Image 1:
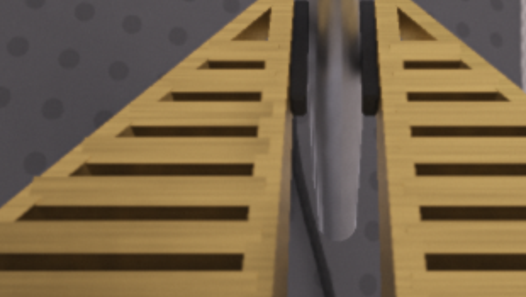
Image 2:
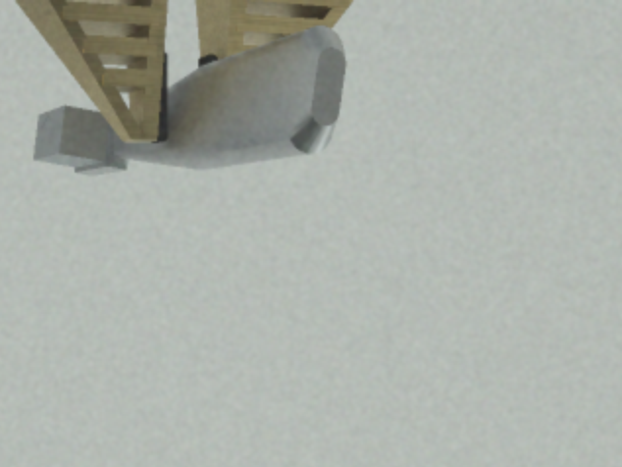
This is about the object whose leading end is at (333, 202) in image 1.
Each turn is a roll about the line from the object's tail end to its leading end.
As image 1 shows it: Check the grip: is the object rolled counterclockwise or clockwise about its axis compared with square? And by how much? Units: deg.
7.9° counterclockwise
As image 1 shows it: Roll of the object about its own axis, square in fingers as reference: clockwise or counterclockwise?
Counterclockwise
